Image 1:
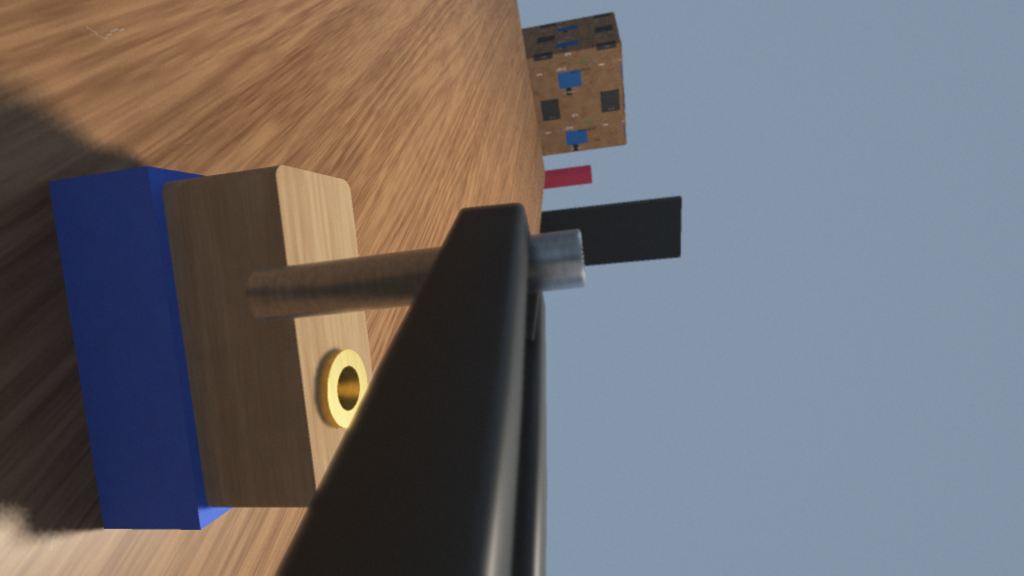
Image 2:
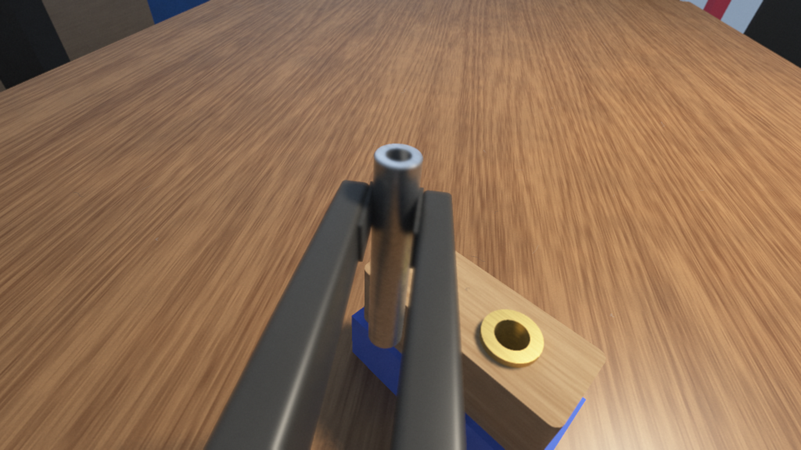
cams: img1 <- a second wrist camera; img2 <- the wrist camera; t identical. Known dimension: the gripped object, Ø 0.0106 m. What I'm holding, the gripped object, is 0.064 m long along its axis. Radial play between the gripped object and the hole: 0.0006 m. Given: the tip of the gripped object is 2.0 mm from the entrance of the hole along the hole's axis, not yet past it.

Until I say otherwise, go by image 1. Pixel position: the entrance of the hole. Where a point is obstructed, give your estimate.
(348, 388)
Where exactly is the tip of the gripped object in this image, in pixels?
(263, 295)
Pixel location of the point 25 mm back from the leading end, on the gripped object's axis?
(380, 281)
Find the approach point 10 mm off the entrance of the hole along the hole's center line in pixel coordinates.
(383, 386)
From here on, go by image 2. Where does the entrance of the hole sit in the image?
(512, 334)
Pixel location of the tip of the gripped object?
(385, 333)
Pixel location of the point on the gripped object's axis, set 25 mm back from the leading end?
(389, 279)
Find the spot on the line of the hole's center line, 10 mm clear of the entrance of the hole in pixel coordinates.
(520, 316)
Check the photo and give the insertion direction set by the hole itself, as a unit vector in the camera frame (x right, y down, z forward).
[-0.06, 0.75, 0.66]
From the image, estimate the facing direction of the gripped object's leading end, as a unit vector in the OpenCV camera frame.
[-0.07, 0.77, 0.63]
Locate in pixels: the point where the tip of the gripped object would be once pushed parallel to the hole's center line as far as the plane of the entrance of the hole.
(384, 337)
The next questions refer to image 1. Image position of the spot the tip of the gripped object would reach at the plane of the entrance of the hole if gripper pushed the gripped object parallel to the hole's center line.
(255, 296)
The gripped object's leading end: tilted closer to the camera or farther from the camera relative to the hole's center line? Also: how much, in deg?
1° closer
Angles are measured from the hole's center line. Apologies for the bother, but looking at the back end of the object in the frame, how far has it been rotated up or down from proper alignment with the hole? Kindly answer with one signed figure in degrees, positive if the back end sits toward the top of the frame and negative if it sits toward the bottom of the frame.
+2°
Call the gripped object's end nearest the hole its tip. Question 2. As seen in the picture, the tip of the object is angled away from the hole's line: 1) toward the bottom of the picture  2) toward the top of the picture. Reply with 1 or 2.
1
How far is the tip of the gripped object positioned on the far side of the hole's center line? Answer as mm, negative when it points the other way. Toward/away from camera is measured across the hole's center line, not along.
-35.2
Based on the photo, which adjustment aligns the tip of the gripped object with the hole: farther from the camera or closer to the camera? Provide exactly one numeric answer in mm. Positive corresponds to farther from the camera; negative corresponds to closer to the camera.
35.2
